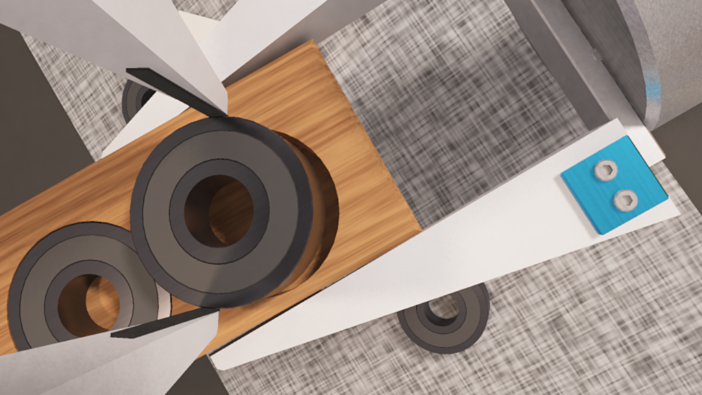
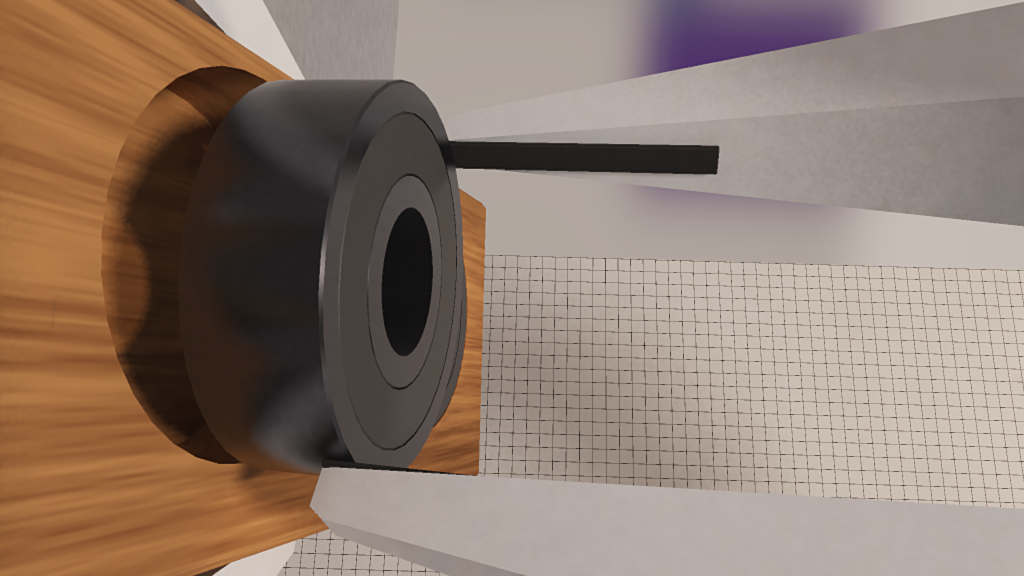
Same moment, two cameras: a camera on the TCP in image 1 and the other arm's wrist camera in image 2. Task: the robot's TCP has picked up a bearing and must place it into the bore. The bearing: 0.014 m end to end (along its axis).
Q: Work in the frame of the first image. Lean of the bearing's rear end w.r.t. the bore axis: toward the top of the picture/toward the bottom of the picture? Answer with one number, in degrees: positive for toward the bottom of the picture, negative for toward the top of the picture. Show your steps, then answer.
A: Leading end at (240, 214)
10 mm back along its center line: (225, 212)
If it were straight, that would be at (229, 212)
The difference has a component of 0.2 px toward the top of the picture
At about 4.08 px/mm, that's 0.2 / 4.08 = 0.0 mm
Its rear end leans asin(0.0 / 10) = 0° that way
Answer: 0

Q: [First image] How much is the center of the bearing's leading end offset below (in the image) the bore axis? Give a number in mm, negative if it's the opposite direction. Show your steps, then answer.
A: Leading end at (240, 214), bore at (254, 212)
Gap along the axis ≈ 4.4 mm
Pushed straight in, it lands at (244, 214)
Its miss has a component of 1.9 px toward the bottom of the picture
Scale that way ≈ 3.68 px/mm
Offset = 1.9 / 3.68 = 0.5 mm
Answer: 0.5

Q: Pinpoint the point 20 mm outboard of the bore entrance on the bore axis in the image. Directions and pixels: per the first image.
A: (234, 209)

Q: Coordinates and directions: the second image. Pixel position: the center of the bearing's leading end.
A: (296, 275)

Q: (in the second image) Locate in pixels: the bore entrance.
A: (252, 266)

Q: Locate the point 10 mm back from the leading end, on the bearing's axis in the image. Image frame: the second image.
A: (374, 280)

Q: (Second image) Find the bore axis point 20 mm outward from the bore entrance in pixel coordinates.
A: (406, 263)

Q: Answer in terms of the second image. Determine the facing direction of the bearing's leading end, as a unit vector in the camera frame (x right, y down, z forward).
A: [-0.98, -0.05, 0.21]

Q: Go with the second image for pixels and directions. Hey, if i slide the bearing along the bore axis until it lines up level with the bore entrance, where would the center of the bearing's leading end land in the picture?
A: (265, 276)

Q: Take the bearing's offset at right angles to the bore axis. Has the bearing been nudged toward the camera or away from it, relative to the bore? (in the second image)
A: Away from it

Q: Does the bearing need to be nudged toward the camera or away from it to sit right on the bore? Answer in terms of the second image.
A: Toward it

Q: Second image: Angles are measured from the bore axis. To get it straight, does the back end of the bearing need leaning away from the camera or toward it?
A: Toward the camera

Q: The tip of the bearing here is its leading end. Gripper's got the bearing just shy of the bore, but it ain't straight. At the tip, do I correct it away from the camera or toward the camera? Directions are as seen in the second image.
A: Away
